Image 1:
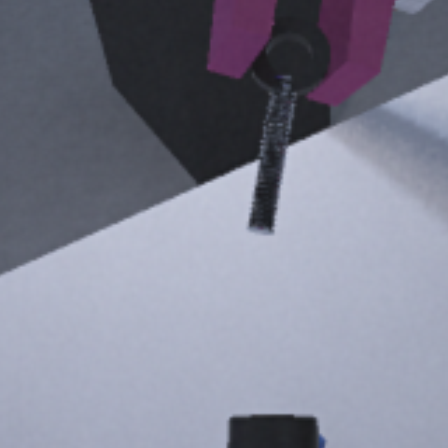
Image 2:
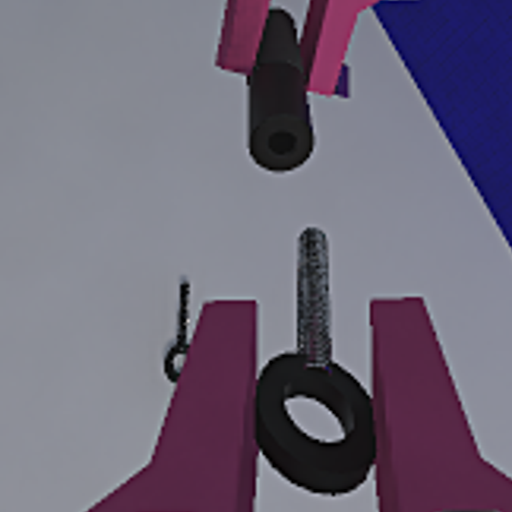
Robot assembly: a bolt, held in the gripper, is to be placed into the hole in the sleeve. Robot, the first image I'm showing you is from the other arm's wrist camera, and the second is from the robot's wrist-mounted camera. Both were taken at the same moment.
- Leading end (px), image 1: (260, 231)
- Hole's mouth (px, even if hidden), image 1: (273, 417)
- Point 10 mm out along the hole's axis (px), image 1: (273, 351)
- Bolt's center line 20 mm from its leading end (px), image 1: (277, 126)
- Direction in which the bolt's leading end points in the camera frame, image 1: [-0.15, 0.93, -0.33]
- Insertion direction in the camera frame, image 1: [0.00, 0.89, -0.46]
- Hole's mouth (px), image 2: (281, 144)
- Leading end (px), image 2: (312, 240)
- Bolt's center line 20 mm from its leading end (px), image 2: (313, 328)
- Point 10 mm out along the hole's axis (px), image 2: (284, 177)
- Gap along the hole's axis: 29.3 mm
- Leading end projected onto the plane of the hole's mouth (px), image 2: (298, 131)
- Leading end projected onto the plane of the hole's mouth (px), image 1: (257, 415)
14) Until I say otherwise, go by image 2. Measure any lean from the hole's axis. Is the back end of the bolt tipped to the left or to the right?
left
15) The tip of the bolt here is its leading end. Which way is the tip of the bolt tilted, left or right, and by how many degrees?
Right, 4 degrees
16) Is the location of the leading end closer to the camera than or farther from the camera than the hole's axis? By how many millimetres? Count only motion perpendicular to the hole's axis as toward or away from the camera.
2.6 mm closer
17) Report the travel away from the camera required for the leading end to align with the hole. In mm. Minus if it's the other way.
+2.6
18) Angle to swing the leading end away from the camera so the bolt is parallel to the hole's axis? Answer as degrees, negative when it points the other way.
-11
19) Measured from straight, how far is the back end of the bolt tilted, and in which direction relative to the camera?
11°, toward the camera
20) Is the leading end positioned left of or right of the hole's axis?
Right
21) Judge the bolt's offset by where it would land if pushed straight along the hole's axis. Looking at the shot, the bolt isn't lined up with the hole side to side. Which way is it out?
Right
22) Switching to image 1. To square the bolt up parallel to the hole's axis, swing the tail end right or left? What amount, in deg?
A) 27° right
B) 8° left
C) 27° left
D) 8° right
B
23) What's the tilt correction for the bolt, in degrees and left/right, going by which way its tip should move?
8° right
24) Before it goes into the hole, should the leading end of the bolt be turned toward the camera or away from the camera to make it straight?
toward
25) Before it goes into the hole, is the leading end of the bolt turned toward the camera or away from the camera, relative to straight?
away
